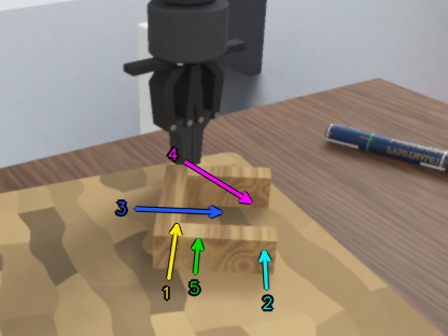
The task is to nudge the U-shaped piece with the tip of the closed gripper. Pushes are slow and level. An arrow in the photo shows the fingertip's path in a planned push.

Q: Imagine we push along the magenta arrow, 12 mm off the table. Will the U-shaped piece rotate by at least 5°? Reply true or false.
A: true
